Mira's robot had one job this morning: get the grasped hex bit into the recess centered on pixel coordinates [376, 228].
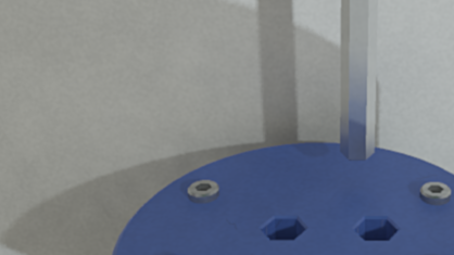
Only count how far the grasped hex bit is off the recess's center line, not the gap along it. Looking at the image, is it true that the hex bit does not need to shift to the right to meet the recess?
No
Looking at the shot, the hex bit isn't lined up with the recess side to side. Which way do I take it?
Right
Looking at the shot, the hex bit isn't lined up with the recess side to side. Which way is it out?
Left
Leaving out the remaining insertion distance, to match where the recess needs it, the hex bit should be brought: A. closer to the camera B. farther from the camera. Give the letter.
A
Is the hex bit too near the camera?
No
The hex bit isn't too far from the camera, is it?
Yes, it is.
